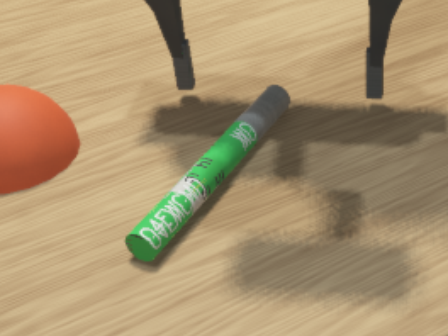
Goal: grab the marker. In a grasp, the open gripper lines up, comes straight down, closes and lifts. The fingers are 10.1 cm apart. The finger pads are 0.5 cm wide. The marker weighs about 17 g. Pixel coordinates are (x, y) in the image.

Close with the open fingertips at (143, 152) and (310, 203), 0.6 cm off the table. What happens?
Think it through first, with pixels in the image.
Way in: clear.
The fingers overlap it by 1.0 cm from their tips.
Width at the pads: 1.5 cm
Once gripped, the pads press on it head-on.
Weight: about 17 g
Center of mass: (216, 164), 0.5 cm horizontally from the middle of where it's gripped
The pads can hold that.
Answer: It's held firmly, and lifts cleanly.
